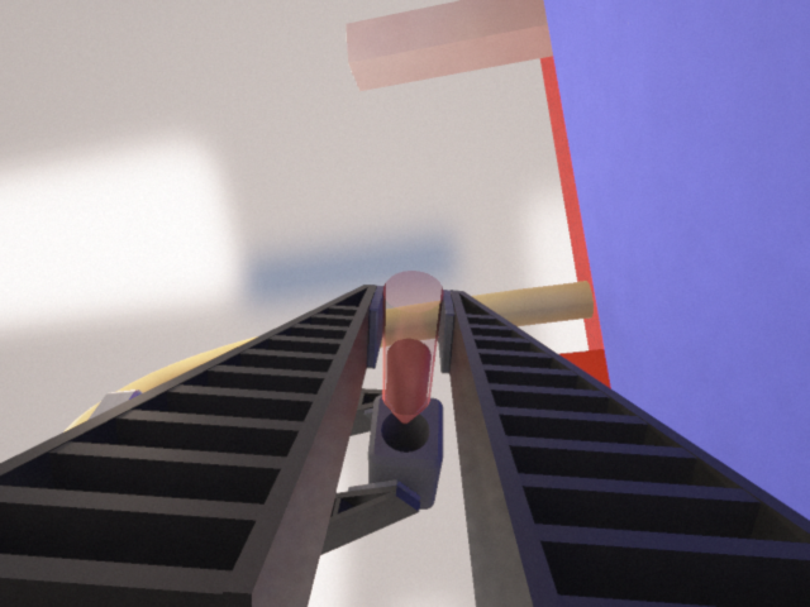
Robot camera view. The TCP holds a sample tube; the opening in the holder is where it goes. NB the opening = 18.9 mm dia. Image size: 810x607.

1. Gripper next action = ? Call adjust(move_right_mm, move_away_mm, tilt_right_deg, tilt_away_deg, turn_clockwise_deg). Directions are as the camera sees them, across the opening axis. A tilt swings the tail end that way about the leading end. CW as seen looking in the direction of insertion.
adjust(0.5, 0.0, 0, 0, 0)

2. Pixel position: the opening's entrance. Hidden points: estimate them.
(405, 430)

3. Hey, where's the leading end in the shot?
(405, 418)

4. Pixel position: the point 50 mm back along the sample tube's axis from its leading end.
(410, 329)

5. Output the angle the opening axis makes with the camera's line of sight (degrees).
30.9°

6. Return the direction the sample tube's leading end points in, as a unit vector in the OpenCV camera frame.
[-0.04, 0.70, 0.71]

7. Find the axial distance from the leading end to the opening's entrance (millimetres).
8.5 mm

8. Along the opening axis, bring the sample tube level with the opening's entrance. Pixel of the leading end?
(404, 429)

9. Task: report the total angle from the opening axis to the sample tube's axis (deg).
0.5°
